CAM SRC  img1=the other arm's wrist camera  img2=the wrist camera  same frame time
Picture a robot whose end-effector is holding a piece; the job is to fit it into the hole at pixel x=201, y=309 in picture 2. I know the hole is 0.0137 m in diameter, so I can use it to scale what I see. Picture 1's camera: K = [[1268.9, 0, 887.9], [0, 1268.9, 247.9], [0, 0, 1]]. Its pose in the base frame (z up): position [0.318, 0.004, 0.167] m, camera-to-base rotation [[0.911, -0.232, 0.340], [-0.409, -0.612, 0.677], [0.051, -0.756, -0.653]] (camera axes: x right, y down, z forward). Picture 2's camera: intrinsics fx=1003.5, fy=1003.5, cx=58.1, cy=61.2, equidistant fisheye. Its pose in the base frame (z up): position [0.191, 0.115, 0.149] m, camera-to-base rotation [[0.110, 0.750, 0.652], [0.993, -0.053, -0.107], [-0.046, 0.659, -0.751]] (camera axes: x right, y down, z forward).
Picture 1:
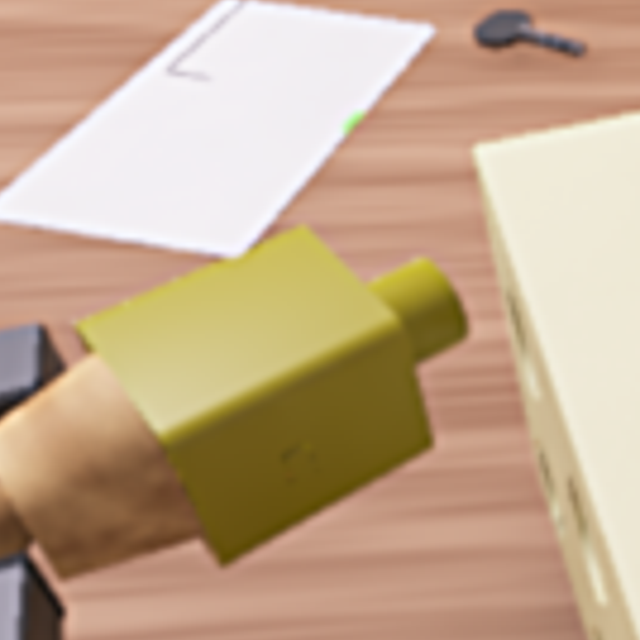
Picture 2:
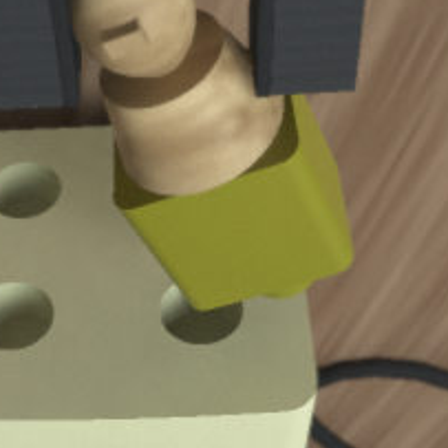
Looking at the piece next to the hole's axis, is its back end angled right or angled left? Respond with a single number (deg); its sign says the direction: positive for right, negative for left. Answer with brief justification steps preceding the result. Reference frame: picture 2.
Tip at (285, 268)
50 mm back along its center line: (159, 55)
If it were straight, that would be at (305, 22)
The difference has a component of 145.0 px left
At about 8.05 px/mm, that's 145.0 / 8.05 = 18.0 mm
Its back end leans asin(18.0 / 50) = 21° that way, so its tip points right
So: -21
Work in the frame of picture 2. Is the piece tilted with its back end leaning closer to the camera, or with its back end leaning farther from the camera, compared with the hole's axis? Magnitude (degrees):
closer, 4°
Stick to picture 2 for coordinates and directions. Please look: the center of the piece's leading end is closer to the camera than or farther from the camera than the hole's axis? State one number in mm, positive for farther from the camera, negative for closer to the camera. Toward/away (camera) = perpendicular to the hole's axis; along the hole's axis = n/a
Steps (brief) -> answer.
Picture 2: tip at (285, 268), hole at (201, 309)
Picture 1: tip at (444, 299), hole at (522, 343)
Let g be the gap along the axis, d the offset away from picture 2's camera, and s the offset to the right in picture 2
s ≈ 13.2 mm
In picture 2 it looks 6.3 mm out along the axis: 0.57 g + 0.82 d - 0.06 s = 6.3
In picture 1 it looks 7.8 mm out along the axis: 1.0 g + 0.04 d + 0.04 s = 7.8
Solving: g = 7.1 mm, d = 3.7 mm
So: 3.7
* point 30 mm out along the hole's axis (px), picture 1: (254, 411)
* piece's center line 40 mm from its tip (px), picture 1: (115, 464)
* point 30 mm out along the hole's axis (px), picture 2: (200, 187)
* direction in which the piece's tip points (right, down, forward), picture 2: [0.47, 0.67, 0.58]
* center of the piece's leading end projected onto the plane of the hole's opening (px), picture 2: (282, 294)
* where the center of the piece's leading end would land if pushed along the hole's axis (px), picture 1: (502, 285)
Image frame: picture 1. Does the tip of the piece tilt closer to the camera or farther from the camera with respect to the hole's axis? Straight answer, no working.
farther
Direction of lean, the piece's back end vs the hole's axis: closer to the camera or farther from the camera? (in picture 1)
closer
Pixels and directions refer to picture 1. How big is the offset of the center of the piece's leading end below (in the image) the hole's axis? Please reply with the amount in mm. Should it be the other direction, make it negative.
-7.6
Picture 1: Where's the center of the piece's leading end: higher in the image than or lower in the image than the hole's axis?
higher
